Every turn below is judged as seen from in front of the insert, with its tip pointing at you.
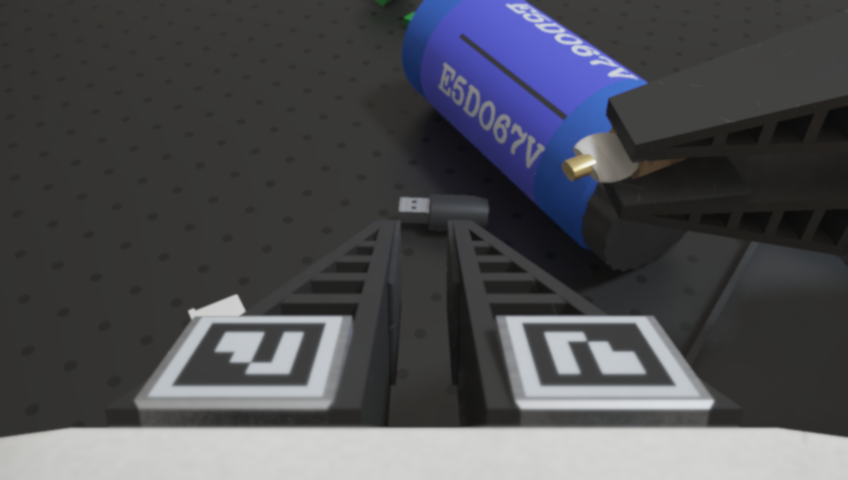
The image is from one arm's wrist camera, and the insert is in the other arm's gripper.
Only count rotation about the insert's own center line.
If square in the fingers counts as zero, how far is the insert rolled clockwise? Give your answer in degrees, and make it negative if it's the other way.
16.3
